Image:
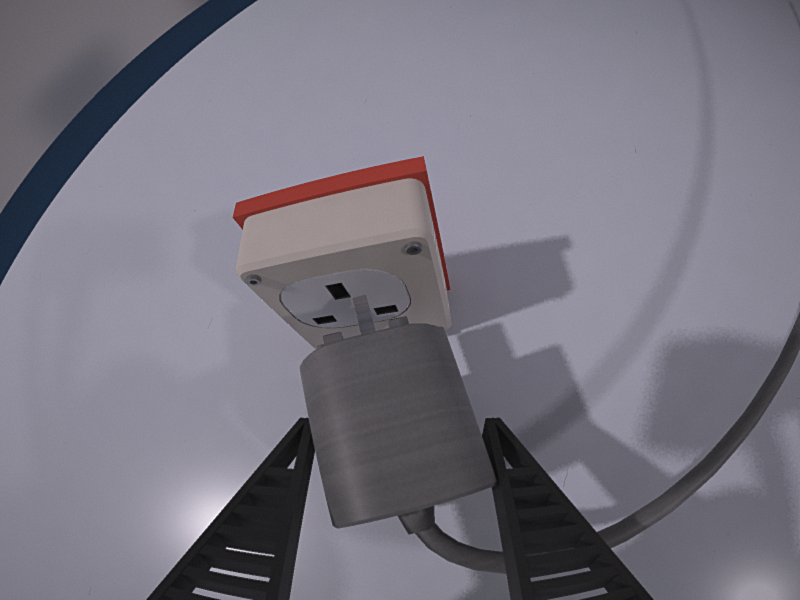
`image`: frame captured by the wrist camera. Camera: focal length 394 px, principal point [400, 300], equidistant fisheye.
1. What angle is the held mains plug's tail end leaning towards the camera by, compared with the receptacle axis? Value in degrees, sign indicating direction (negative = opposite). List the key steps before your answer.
If it were straight, the held mains plug would be seen about 63° from end-on
It's seen about 61° from end-on
Its tail end leans 63 - 61 = 2° towards the camera, so its leading end points away from the camera
So: 2

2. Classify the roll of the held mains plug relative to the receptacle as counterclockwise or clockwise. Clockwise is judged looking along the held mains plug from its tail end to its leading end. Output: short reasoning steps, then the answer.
Across its leading end, its midline runs from [318, 324] to [406, 303]
Matched to the receptacle, that would run from [320, 328] to [405, 299]
So it's rolled about 12° clockwise
So: clockwise

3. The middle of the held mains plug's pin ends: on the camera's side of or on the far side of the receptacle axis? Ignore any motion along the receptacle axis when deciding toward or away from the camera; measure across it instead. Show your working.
Leading end at [362, 314], receptacle at [346, 302]
Gap along the axis ≈ 5.7 mm
Pushed straight in, it lands at [361, 298]
Its miss has a component of 4.0 px towards the camera
Scale that way ≈ 1.52 px/mm
Offset = 4.0 / 1.52 = 2.6 mm
So: camera's side

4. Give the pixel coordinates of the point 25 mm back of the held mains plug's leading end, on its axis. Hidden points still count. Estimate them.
[382, 389]

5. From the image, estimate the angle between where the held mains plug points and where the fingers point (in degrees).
34

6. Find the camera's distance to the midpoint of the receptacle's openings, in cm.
12.7 cm

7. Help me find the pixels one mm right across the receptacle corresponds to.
3.1
